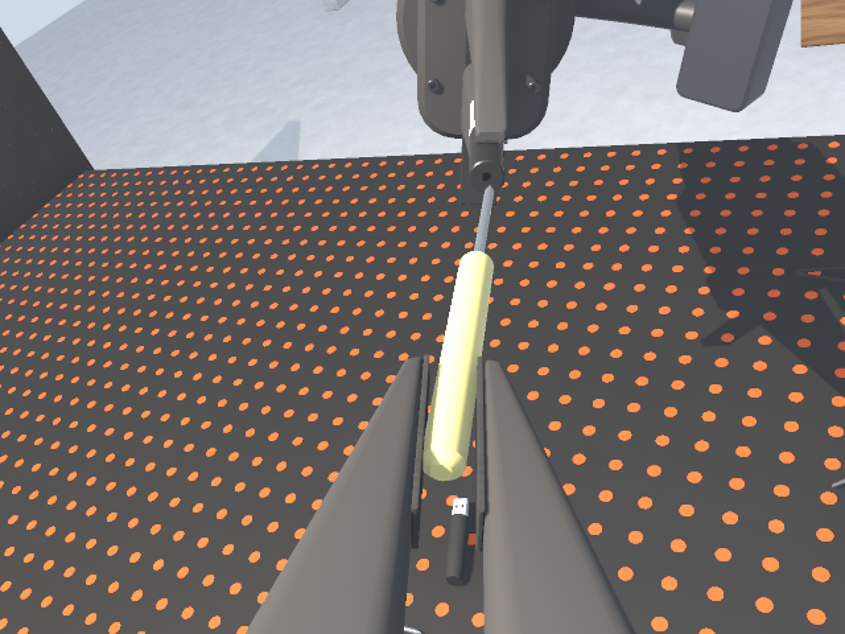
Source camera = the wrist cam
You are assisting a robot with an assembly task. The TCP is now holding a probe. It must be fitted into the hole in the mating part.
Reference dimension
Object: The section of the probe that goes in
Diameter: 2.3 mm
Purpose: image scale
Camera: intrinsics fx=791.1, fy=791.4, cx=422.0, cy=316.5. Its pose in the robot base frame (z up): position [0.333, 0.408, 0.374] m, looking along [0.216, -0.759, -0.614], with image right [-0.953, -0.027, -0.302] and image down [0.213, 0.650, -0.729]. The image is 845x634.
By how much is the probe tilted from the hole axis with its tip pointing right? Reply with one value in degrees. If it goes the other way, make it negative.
+5
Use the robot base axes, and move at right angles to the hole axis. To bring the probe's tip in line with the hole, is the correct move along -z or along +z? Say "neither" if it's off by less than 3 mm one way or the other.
neither
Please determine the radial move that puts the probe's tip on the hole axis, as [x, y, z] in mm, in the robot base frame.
[1.3, 0.2, -1.9]
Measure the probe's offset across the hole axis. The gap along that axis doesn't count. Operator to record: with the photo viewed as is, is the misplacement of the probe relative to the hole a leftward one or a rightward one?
Rightward
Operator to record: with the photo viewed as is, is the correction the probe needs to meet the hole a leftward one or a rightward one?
Leftward
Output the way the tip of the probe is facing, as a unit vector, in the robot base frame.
[-0.09, -0.99, -0.11]
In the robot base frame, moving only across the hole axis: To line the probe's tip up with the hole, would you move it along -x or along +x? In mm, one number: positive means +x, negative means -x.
+1.3
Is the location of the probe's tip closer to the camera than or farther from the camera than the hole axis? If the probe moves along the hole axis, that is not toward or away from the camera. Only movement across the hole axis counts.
closer
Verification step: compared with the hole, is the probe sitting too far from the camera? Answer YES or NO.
NO
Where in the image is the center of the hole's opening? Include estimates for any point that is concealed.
[486, 177]
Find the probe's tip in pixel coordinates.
[490, 185]
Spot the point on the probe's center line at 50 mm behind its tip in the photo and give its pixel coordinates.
[471, 298]
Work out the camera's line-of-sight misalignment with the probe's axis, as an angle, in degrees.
27 degrees
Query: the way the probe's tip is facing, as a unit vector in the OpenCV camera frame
[0.15, -0.58, 0.80]
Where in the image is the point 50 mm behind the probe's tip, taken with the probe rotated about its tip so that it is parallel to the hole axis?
[494, 298]
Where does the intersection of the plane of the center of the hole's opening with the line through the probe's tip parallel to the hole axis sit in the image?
[489, 169]
